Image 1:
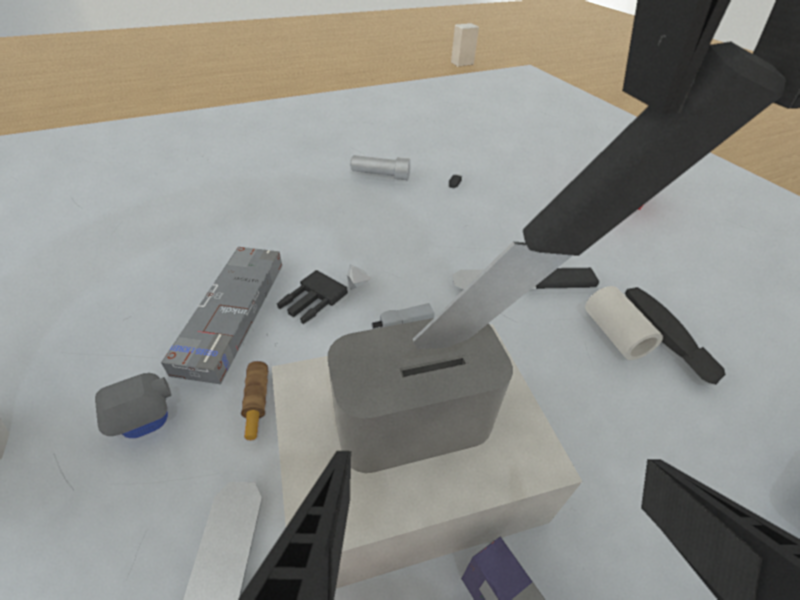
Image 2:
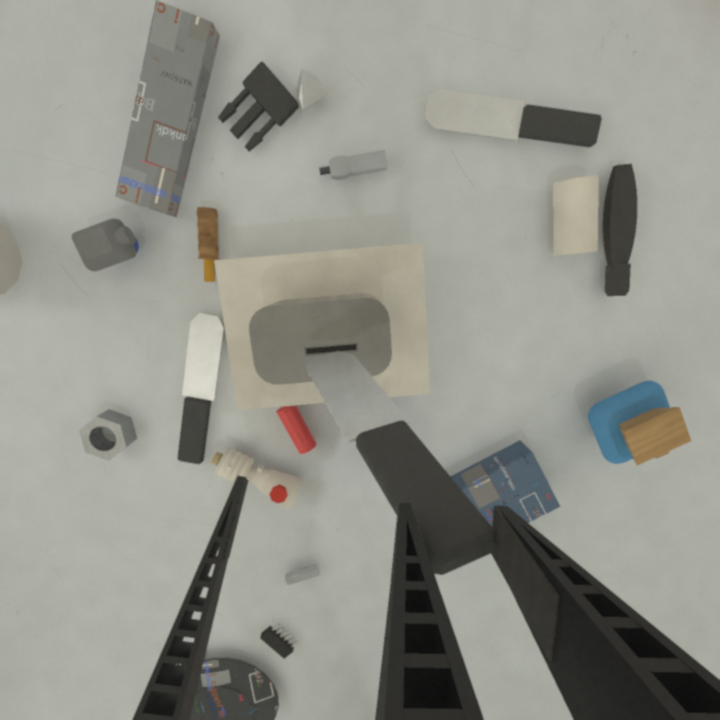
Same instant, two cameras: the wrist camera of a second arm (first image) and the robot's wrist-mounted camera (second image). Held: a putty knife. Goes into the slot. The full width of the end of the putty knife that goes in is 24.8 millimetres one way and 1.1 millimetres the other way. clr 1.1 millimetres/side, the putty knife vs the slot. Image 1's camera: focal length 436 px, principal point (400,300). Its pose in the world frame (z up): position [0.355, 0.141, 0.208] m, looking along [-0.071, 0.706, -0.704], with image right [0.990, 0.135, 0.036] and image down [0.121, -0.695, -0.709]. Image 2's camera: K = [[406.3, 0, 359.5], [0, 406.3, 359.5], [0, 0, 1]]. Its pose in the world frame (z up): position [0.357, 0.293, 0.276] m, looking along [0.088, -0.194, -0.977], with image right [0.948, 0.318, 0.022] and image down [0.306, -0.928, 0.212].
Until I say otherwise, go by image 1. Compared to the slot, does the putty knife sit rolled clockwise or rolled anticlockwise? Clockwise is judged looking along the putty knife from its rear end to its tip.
Anticlockwise
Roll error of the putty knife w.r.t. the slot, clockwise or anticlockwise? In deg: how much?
2° anticlockwise
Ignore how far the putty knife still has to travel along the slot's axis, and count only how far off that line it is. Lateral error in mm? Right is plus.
-2.1 mm
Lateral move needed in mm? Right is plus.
2.1 mm
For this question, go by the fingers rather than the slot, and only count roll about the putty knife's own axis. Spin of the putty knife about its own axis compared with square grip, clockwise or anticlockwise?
Anticlockwise
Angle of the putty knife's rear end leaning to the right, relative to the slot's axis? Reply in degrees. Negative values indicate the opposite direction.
25
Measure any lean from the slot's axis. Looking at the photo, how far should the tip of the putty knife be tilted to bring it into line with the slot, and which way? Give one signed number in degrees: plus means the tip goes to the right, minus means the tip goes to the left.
25°
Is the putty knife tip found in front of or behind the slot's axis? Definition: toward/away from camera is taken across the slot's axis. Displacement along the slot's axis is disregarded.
In front
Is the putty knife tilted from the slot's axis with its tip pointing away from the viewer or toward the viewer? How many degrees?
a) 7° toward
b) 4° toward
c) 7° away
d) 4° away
c
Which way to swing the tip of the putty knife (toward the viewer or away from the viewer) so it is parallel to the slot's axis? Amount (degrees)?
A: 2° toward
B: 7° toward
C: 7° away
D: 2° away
B
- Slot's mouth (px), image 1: (434,366)
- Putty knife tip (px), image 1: (431,347)
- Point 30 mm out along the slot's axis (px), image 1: (441,316)
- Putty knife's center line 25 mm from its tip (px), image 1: (465,317)
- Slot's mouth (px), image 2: (331,349)
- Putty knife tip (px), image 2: (325,354)
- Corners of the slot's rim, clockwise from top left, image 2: (305,348), (356,344), (356,350), (306,354)
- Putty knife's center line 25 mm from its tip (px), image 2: (341,378)
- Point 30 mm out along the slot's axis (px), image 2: (328,361)
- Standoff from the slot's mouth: 12.6 mm
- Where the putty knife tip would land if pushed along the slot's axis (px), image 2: (326,350)
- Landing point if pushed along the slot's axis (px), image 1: (428,367)
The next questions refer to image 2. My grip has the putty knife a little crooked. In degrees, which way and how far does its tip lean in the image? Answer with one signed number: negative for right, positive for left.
20°
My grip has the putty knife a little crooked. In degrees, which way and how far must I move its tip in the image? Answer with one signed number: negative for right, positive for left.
-20°
